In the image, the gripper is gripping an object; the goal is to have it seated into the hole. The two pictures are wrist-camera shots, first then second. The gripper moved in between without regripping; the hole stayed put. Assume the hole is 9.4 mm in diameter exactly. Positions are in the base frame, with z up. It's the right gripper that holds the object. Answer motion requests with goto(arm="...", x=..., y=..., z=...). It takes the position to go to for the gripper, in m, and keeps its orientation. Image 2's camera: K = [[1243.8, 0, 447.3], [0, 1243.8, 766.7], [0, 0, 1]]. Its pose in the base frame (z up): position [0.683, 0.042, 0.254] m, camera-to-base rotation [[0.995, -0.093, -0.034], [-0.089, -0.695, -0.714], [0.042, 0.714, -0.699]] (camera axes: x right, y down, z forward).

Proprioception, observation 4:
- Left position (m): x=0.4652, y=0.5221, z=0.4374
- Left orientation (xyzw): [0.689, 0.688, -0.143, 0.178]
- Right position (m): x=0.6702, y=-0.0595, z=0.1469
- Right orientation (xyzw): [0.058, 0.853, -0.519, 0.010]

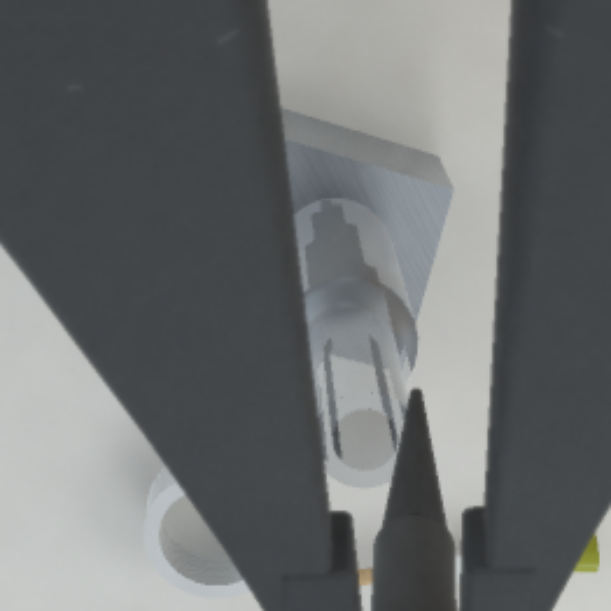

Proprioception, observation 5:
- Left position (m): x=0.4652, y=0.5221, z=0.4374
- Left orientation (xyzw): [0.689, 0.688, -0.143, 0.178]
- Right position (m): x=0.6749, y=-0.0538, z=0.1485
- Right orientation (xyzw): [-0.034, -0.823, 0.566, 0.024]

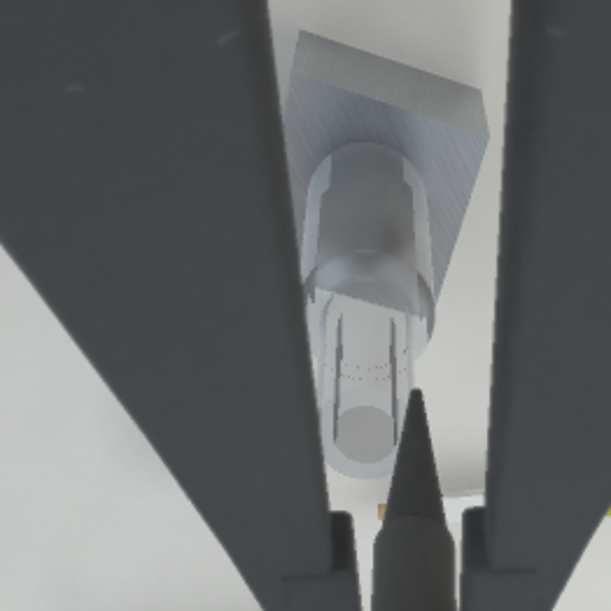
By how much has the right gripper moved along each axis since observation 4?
x=0.0047, y=0.0057, z=0.0016
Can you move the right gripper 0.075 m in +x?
goto(arm="right", x=0.7499, y=-0.0538, z=0.1485)
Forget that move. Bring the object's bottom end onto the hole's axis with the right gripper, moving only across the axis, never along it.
goto(arm="right", x=0.6668, y=-0.0602, z=0.1485)
